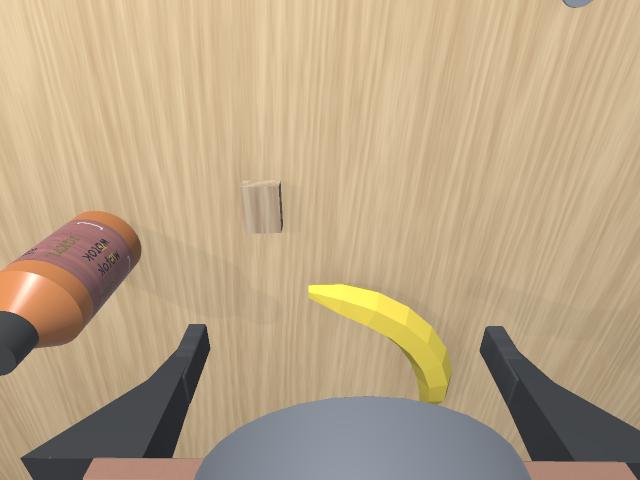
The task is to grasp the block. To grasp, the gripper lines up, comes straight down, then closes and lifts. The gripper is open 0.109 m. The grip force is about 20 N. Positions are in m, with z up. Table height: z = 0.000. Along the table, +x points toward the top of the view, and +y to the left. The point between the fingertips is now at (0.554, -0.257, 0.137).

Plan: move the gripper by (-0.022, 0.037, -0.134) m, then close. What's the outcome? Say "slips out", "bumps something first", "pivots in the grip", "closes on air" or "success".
slips out

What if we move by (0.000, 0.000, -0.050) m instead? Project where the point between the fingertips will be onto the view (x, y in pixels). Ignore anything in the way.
(340, 270)

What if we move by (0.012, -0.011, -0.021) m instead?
(368, 282)

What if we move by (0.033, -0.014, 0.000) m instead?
(387, 268)

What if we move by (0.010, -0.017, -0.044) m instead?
(375, 259)

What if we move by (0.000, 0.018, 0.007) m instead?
(298, 349)

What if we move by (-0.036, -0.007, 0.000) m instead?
(358, 398)

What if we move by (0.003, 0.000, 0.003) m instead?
(345, 336)

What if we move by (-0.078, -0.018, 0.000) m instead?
(376, 457)
